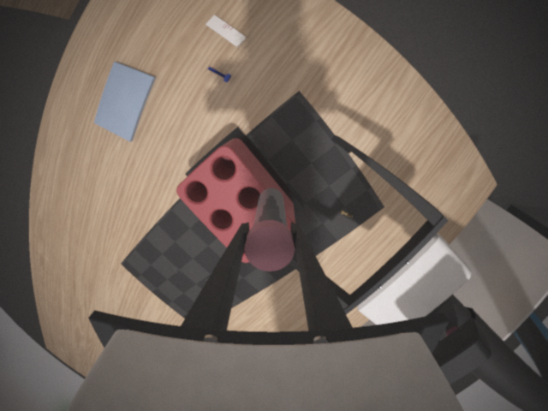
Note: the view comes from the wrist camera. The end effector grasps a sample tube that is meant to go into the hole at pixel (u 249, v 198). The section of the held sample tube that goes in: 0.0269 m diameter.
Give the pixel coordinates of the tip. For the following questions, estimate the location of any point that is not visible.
(271, 199)

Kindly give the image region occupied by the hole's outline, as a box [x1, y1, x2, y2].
[237, 187, 261, 209]

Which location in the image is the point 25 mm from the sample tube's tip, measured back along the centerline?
(270, 206)

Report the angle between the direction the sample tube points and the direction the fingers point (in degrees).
0

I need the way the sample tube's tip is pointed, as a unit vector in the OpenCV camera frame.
[0.00, -0.31, 0.95]

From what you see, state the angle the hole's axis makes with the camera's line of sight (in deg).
22

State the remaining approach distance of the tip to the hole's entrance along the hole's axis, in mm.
Unclear from this far: about 0 to 16 mm. A closer look would settle it.

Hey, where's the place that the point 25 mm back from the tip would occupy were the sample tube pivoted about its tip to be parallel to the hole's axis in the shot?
(270, 208)

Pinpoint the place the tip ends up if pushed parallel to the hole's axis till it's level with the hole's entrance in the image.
(271, 197)

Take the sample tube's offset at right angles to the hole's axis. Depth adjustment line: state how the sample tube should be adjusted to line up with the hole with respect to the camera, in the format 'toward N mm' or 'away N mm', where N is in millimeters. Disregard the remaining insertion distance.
away 7.5 mm

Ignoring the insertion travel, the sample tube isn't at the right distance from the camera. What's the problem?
It's too close to the camera.

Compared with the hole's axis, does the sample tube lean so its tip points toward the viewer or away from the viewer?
Away

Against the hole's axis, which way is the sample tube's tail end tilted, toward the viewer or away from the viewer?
Toward
